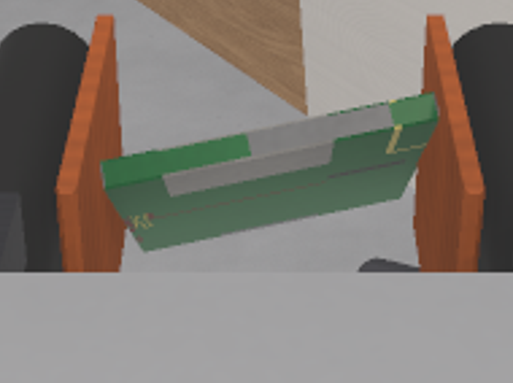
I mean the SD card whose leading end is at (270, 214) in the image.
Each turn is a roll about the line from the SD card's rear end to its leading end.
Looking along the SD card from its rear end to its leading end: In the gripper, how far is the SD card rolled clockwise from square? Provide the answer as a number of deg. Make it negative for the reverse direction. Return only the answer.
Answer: -12
